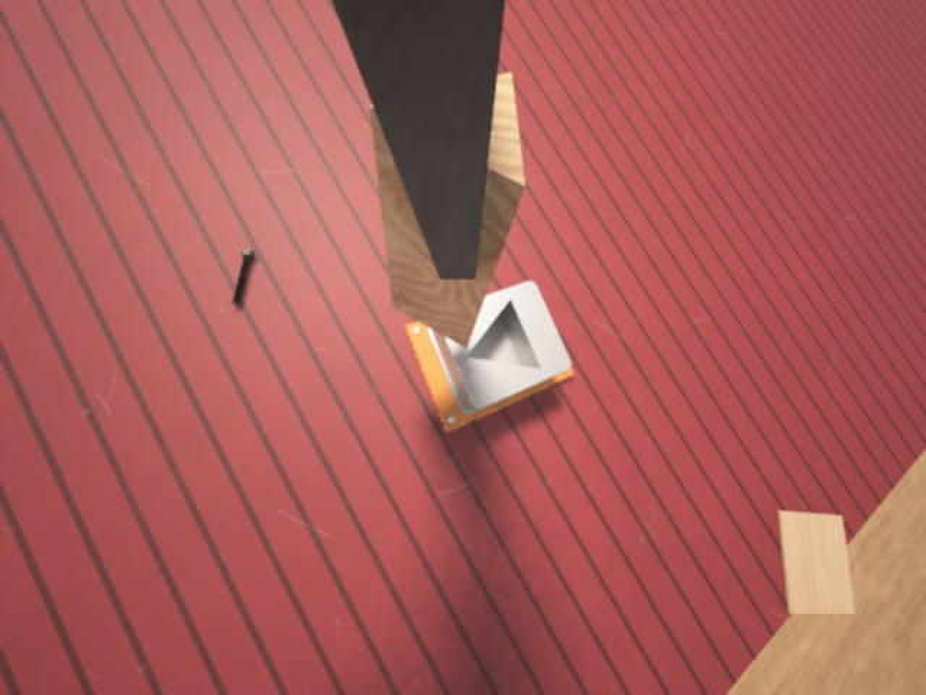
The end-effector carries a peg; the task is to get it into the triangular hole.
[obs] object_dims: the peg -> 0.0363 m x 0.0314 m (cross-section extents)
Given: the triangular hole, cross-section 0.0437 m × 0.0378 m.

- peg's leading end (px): [441, 309]
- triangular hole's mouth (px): [506, 340]
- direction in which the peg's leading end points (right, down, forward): [-0.15, 0.39, 0.91]
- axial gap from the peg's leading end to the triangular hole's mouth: 37.4 mm
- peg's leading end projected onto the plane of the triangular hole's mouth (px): [431, 330]
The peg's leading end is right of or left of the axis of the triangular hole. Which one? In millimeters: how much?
41.7 mm left
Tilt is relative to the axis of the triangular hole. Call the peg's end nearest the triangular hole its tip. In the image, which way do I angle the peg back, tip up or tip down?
Tip up
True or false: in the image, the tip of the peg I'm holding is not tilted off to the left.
True
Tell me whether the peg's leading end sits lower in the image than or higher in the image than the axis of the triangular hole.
higher
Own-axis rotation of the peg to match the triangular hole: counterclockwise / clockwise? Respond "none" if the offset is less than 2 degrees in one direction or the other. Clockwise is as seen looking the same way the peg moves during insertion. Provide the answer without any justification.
counterclockwise
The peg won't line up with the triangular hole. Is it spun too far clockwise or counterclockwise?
It's spun 23.3° too far clockwise.
